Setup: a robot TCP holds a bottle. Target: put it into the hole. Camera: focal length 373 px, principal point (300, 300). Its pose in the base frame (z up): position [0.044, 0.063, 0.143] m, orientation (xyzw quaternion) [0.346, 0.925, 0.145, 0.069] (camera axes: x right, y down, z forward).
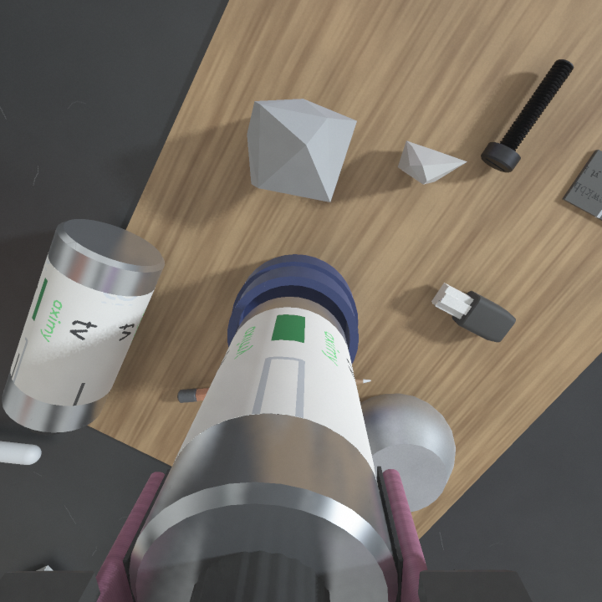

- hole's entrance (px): (292, 340)
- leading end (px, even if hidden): (290, 348)
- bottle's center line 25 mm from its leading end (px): (287, 380)
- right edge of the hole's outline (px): (349, 346)
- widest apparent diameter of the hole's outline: 114 px
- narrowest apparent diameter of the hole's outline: 104 px
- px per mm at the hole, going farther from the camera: 2.1
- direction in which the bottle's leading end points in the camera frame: [0.02, -0.31, 0.95]
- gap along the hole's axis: 12.7 mm
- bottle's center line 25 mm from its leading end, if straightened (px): (286, 380)
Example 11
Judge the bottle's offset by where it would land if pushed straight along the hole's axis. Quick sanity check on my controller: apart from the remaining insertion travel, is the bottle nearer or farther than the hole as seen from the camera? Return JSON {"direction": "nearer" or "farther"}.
{"direction": "nearer"}
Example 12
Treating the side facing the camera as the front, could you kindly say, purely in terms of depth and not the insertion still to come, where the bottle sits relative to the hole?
In front of it
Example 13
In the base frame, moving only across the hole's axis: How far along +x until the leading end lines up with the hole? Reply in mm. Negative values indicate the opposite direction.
1.3
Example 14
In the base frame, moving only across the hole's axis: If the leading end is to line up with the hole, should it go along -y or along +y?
+y
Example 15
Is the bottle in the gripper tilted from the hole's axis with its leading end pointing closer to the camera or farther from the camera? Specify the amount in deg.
0 deg
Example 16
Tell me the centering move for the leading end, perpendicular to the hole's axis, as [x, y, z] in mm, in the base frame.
[1.3, 1.8, 0.0]
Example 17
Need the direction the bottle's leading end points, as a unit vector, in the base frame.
[0.00, 0.00, -1.00]
